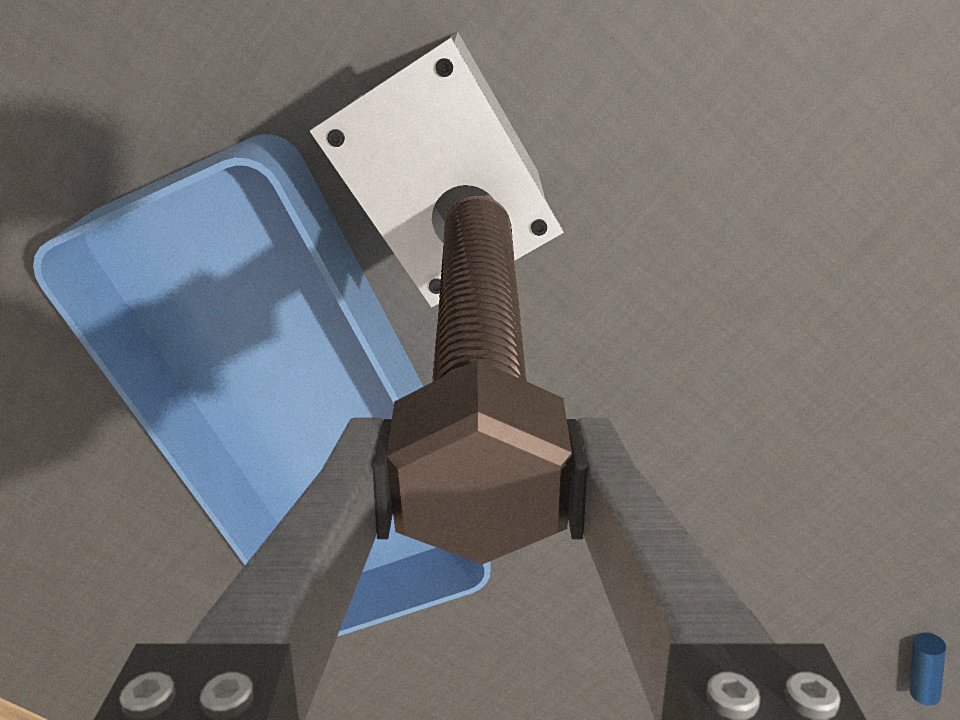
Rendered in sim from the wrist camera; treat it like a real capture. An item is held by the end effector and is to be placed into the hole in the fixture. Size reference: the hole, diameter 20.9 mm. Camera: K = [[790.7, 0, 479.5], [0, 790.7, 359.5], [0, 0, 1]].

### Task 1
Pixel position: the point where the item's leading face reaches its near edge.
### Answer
(479, 197)
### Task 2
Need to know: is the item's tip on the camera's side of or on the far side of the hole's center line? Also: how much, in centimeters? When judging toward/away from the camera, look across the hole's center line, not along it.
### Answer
Camera's side, 0.08 cm
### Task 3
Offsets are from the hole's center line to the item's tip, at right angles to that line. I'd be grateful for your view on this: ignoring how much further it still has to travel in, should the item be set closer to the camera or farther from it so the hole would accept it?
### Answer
farther
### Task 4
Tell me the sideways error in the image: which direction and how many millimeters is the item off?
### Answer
Right, 3.6 mm
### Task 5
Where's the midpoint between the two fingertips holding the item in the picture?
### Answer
(479, 453)
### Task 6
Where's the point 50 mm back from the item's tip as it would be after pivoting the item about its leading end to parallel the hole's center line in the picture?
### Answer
(477, 291)
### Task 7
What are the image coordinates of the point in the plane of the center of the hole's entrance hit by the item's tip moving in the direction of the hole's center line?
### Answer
(478, 217)
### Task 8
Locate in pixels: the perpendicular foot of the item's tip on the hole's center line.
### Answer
(465, 228)
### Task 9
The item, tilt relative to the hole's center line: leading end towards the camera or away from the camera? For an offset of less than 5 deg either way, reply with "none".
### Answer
Towards
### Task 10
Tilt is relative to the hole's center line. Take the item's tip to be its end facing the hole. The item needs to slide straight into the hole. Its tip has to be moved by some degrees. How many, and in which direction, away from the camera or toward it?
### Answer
6.4 degrees, away from the camera.
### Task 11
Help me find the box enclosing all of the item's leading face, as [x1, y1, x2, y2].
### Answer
[447, 197, 508, 254]
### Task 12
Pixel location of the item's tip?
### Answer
(478, 226)
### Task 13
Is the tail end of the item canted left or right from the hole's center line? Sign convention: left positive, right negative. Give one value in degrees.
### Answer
-0.5
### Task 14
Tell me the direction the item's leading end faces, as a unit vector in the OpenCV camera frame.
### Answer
[-0.01, -0.56, 0.83]
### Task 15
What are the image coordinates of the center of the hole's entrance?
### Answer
(466, 219)
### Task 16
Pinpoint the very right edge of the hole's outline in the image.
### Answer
(500, 220)
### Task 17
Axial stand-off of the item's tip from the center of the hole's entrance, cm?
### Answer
0.90 cm
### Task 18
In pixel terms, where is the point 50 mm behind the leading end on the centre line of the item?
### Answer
(478, 312)
